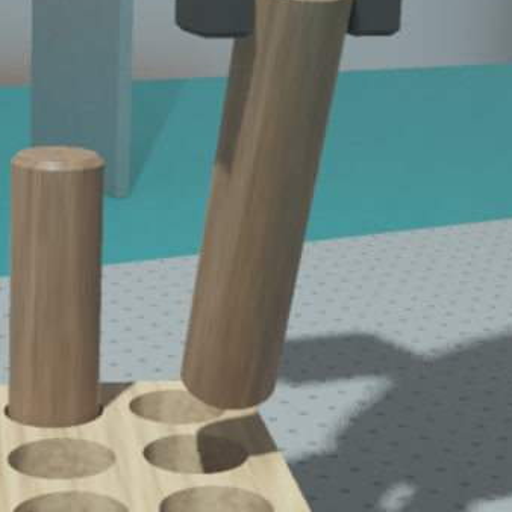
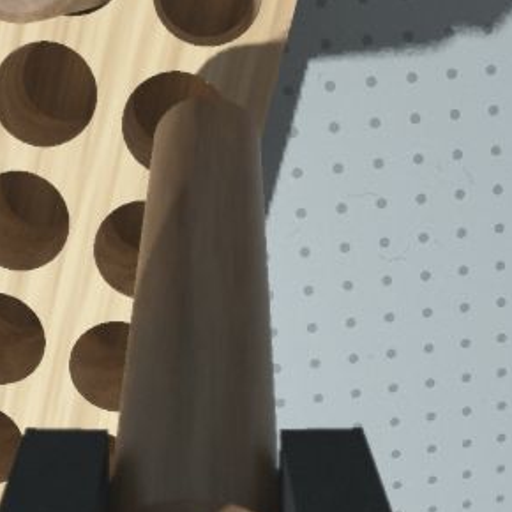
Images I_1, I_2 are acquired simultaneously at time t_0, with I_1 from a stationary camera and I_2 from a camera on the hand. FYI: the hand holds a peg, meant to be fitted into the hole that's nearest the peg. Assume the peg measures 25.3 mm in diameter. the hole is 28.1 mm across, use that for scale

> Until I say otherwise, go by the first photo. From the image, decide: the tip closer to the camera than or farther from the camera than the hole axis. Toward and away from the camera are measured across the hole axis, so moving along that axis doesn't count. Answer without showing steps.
Farther
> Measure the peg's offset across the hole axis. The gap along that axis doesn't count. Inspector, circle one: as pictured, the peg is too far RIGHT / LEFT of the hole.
Right
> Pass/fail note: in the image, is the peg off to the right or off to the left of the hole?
Off to the right
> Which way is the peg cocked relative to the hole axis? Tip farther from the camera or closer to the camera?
Farther
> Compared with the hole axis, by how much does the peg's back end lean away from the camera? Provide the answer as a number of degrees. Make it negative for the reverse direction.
-19
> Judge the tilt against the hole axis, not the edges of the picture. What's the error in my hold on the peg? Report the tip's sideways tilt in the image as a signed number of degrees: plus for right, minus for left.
-6°
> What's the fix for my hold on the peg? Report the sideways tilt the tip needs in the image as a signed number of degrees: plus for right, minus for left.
6°
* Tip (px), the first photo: (226, 383)
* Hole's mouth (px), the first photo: (195, 453)
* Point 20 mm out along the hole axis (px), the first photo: (198, 381)
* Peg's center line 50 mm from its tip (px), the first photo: (255, 226)
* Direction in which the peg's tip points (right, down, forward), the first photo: [-0.15, 0.86, 0.49]
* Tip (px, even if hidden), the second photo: (207, 139)
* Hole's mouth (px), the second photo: (175, 124)
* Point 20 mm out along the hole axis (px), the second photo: (173, 137)
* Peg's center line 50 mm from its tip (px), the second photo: (202, 265)
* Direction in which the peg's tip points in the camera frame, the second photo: [0.03, -0.59, 0.81]
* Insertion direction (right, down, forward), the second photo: [0.00, -0.28, 0.96]
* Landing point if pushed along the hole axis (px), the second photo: (206, 127)
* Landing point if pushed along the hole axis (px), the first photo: (224, 450)
